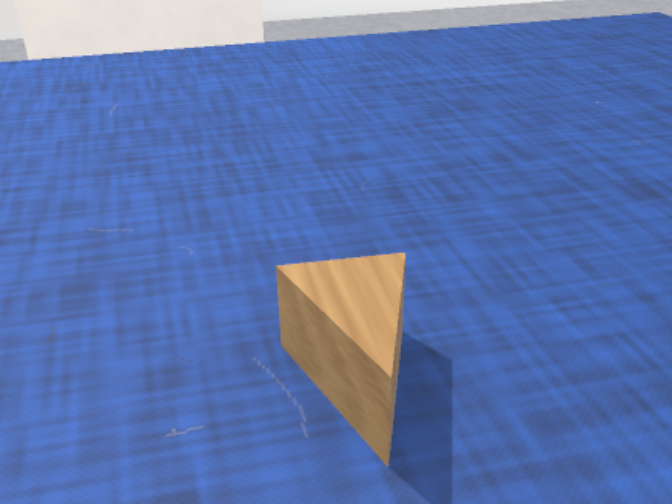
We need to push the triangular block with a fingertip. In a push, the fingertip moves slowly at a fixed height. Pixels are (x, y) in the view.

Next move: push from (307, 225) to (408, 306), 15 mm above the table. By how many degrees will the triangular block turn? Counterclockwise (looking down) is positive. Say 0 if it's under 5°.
-49
